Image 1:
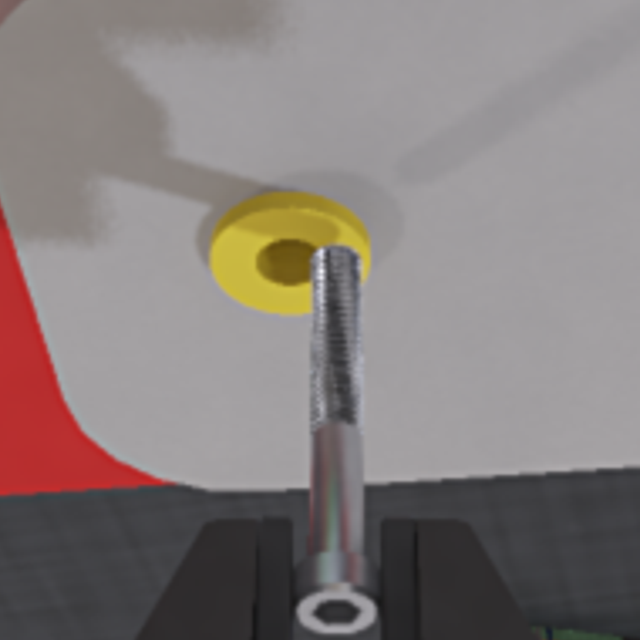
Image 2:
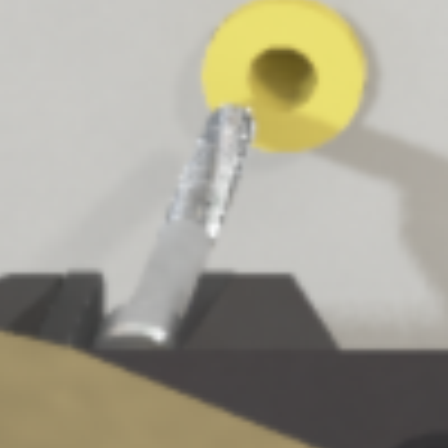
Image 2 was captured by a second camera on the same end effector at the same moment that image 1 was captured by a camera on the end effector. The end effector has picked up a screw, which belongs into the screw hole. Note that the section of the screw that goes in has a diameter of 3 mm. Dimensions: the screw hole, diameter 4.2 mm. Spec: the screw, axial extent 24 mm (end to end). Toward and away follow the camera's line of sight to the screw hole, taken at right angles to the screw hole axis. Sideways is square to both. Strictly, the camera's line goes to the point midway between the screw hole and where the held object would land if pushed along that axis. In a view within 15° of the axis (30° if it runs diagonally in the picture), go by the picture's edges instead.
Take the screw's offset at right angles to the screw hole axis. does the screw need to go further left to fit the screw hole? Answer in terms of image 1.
yes

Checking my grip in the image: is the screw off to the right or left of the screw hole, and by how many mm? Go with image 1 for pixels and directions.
Right, 3 mm

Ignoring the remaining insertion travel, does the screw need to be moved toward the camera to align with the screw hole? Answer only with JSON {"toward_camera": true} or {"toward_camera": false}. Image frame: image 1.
{"toward_camera": false}

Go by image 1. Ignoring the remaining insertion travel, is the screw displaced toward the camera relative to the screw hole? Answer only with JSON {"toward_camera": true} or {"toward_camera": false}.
{"toward_camera": true}

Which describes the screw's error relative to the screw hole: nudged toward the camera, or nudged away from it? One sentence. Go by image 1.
It's nudged toward the camera.
